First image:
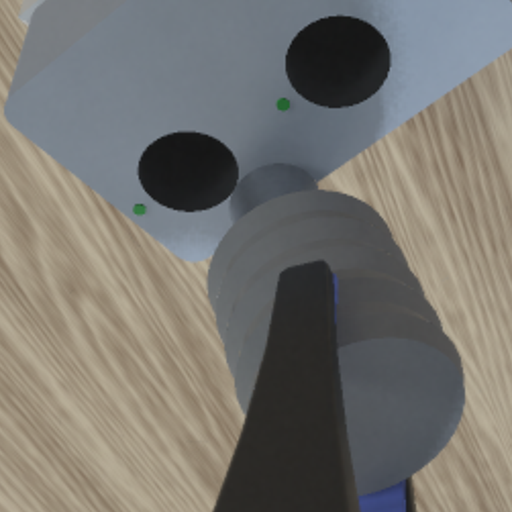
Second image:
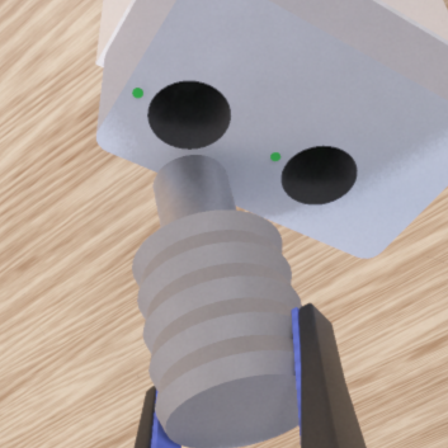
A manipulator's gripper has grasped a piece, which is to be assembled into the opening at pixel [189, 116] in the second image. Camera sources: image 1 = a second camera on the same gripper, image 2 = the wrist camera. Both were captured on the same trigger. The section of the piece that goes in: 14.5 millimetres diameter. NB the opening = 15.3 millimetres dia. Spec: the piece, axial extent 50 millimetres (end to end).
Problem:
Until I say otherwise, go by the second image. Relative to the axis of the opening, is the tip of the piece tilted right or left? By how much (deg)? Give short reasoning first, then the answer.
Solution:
Tip at (189, 179)
50 mm back along its center line: (244, 413)
If it were straight, that would be at (195, 394)
The difference has a component of 49.3 px right
At about 6.5 px/mm, that's 49.3 / 6.5 = 7.6 mm
Its rear end leans asin(7.6 / 50) = 9° that way, so its tip points left
=> 9° left
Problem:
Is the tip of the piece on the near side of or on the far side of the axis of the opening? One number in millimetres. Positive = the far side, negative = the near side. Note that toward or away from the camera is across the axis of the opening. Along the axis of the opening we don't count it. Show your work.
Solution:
The second image: tip at (189, 179), opening at (189, 116)
The first image: tip at (273, 201), opening at (188, 172)
Let g be the gap along the axis, d the offset away from the second image's camera, and s the offset to the right in the second image
s ≈ -0.3 mm
In the second image it looks 12.1 mm out along the axis: 0.58 g + 0.81 d = 12.1
In the first image it looks 13.3 mm across the axis (right is positive): 0.97 d + 0.23 s = 13.3
Solving: g = 1.6 mm, d = 13.8 mm
=> 13.8
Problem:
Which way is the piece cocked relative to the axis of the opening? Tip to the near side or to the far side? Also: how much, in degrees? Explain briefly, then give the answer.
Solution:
If it were straight, the piece would be seen about 40° from end-on
It's seen about 49° from end-on
Its rear end leans 49 - 40 = 9° to the far side, so its tip points to the near side
=> 9° to the near side
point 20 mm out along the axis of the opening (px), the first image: (184, 258)
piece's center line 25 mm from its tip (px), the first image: (313, 296)
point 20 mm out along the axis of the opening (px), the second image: (191, 187)
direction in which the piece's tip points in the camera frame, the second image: [-0.22, -0.79, 0.58]
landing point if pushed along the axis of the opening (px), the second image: (189, 174)
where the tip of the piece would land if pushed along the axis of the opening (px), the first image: (273, 195)
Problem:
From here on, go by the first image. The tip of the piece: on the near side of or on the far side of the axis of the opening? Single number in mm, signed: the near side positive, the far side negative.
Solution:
-4.4
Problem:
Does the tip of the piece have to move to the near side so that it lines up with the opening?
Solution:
yes
